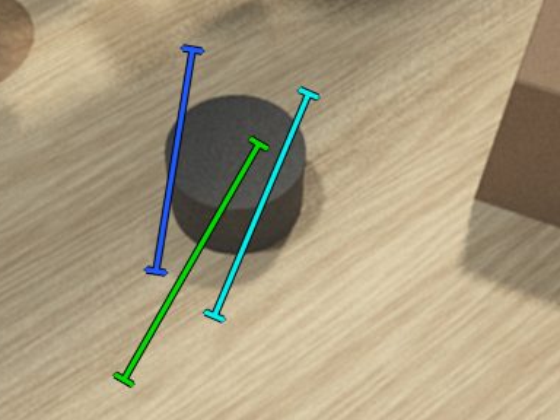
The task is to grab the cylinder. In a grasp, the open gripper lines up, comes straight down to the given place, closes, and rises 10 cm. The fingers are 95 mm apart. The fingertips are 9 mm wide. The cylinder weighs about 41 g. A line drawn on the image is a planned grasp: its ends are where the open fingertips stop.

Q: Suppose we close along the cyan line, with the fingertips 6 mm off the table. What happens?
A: It's held firmly, and lifts cleanly.
